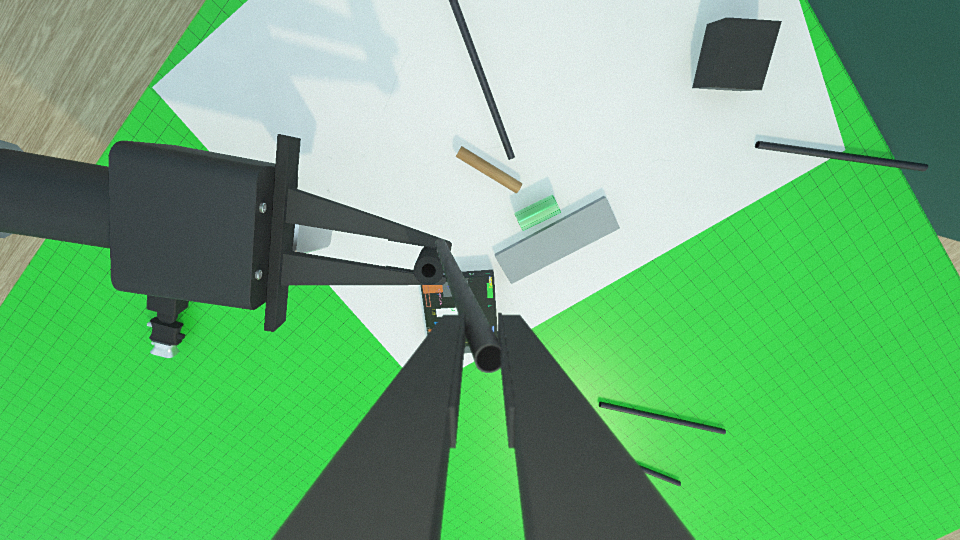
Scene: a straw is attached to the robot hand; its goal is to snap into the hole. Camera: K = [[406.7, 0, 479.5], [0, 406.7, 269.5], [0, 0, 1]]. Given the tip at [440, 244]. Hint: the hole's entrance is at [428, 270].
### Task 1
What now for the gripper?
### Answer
Swing the straw's tail end 6 degrees to the left, pivoting on its tip. Move the straw 6.5 mm to the left and 14.6 mm toward the bottom of the picture. Then push it straight in.
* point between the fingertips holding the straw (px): [481, 325]
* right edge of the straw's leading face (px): [446, 243]
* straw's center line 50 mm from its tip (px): [449, 264]
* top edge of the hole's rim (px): [428, 263]
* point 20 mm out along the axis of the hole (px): [425, 280]
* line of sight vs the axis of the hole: 14 degrees
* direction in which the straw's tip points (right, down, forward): [-0.16, -0.21, 0.96]

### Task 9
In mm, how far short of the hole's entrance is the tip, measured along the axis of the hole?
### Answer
Unclear when looking along the axis: roughly 0 to 9 mm. A side view would settle it.
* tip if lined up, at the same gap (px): [427, 273]
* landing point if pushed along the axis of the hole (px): [440, 242]
